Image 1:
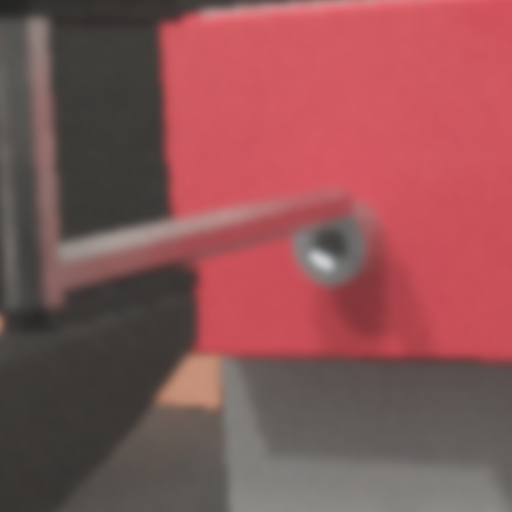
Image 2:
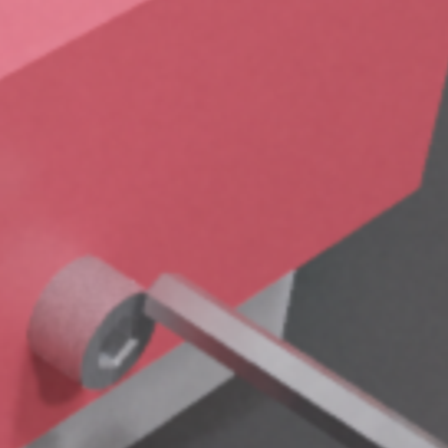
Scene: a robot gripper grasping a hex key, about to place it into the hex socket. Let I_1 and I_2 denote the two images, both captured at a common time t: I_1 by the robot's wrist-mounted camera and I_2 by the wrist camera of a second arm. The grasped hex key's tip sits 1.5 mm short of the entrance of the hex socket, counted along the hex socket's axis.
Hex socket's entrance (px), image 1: x=328, y=244
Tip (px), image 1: x=340, y=204
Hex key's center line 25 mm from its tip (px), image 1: x=257, y=224
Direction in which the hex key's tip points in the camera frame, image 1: [0.41, 0.00, 0.91]
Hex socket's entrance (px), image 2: x=120, y=341
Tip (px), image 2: x=158, y=291
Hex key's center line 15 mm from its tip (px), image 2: x=277, y=368
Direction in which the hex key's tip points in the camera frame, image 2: [-0.67, -0.51, 0.54]
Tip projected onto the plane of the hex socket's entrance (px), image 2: x=146, y=283
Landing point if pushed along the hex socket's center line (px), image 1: x=344, y=203
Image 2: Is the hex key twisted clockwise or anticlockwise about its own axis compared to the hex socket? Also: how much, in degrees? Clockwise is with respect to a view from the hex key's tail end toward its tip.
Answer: Unclear from this view: somewhere between 6° clockwise and 23° anticlockwise. A closer look or another angle would help.
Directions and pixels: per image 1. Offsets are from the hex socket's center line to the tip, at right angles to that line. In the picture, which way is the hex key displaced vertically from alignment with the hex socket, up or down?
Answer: Up
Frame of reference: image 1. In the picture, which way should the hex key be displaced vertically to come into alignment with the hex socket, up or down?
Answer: Down
